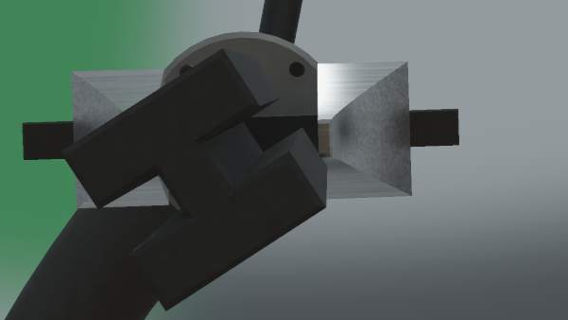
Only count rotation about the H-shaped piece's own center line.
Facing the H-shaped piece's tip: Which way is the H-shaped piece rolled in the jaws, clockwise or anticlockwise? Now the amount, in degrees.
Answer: anticlockwise, 31 deg

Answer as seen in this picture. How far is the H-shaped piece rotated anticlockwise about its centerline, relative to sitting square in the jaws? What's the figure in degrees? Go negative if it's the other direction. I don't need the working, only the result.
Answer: 31

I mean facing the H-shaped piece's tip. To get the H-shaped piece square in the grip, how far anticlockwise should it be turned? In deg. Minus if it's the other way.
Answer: -31

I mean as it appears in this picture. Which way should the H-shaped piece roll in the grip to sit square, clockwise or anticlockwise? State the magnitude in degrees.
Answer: clockwise, 31 deg
